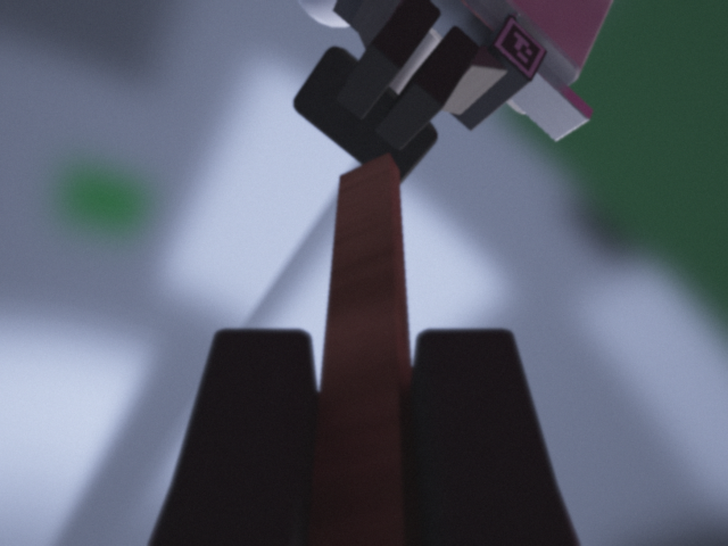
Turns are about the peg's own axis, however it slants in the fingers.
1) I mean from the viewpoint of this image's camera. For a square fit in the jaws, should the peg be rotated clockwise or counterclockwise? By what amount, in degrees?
clockwise, 28°

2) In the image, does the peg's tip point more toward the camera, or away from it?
away

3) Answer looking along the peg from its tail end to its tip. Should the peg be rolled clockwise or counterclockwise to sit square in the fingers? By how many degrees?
clockwise, 28°
